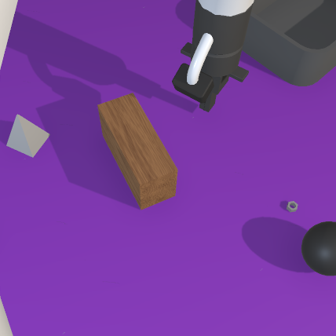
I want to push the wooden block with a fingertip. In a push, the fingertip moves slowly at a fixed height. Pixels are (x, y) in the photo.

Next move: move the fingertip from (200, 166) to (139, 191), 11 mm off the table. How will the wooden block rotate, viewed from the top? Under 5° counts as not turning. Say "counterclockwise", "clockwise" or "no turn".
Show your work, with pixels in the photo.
In the photo, it goes mostly left.
The center of mass is at (137, 151). Projected to the push's height, it's at (137, 160).
The push's line passes below the center of mass.
Pushing left, below the center of mass, turns it clockwise.
Answer: clockwise
